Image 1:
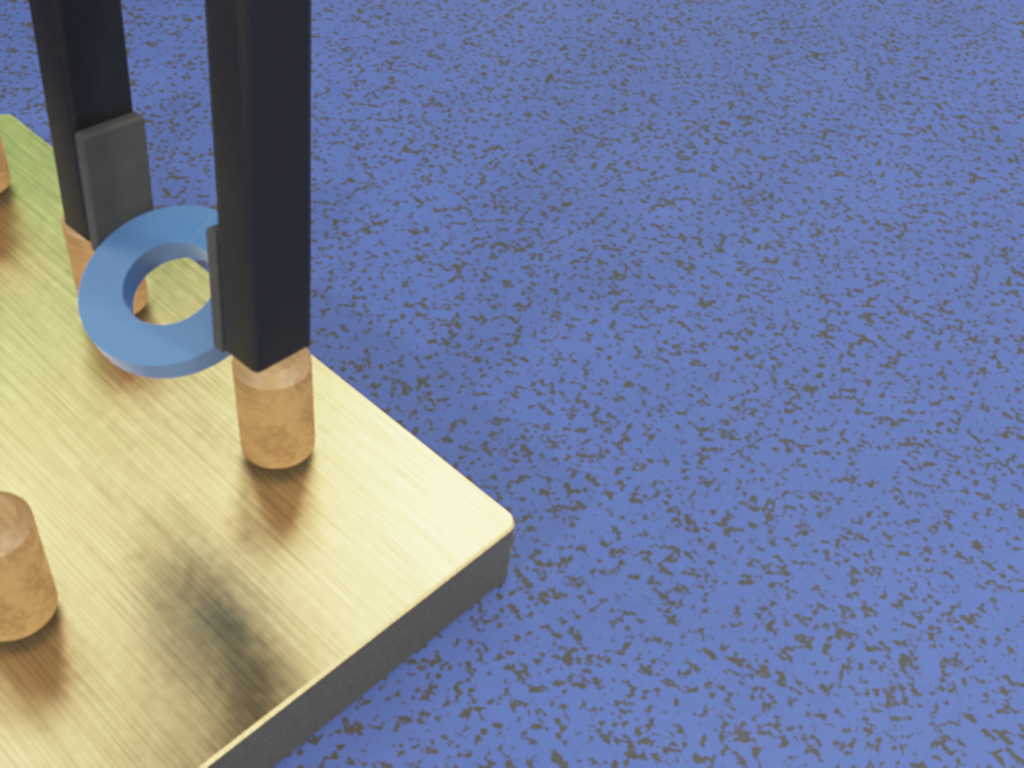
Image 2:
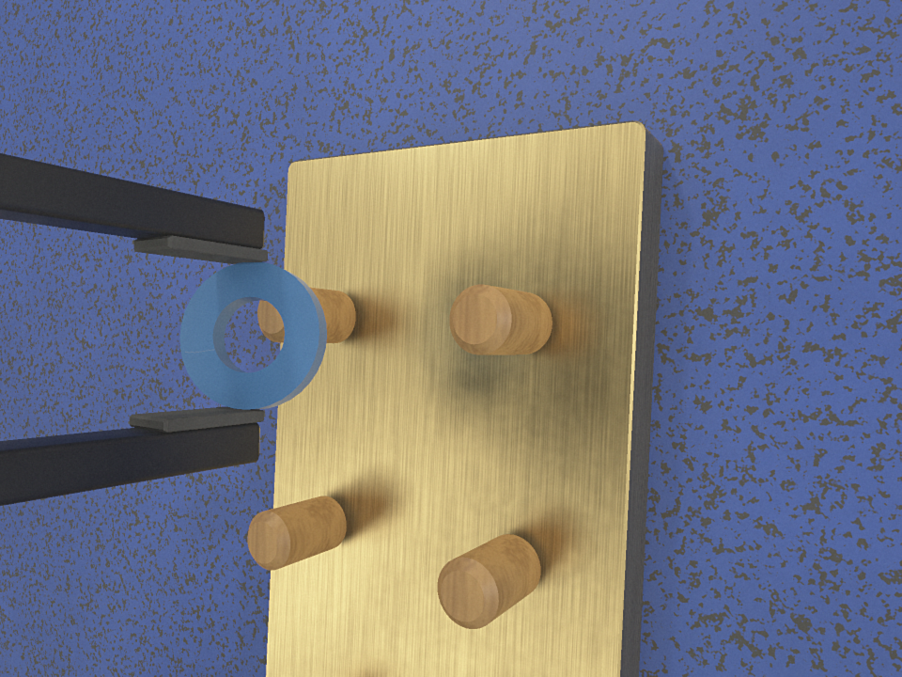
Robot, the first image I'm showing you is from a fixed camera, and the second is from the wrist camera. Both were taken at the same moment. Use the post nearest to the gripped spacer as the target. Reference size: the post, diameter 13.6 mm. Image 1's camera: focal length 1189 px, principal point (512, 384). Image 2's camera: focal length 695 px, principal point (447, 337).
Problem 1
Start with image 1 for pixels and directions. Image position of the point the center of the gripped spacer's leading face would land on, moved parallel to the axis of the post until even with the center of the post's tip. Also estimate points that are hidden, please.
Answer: (190, 371)

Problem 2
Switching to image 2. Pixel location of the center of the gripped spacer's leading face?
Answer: (258, 337)

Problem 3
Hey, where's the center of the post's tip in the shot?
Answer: (272, 312)

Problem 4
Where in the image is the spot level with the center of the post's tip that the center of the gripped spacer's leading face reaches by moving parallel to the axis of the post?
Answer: (313, 338)

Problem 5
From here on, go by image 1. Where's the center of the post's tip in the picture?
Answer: (271, 353)

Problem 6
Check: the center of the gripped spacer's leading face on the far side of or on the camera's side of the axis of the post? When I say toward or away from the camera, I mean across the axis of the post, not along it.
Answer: camera's side

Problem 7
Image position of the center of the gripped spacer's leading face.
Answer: (179, 297)

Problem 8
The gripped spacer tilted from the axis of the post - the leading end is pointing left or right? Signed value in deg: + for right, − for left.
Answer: 14

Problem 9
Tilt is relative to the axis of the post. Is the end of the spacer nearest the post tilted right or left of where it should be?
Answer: right

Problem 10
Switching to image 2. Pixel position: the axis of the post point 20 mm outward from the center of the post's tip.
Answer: (200, 307)

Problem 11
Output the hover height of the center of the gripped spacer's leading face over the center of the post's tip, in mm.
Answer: 16.0 mm

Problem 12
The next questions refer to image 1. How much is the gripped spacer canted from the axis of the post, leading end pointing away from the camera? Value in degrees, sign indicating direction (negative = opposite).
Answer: 16

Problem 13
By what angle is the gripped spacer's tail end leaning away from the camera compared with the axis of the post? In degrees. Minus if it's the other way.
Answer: -16

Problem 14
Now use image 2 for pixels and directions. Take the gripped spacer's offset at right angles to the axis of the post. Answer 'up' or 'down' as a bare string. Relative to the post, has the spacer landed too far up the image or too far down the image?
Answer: down

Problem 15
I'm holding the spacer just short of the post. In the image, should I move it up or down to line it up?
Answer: up
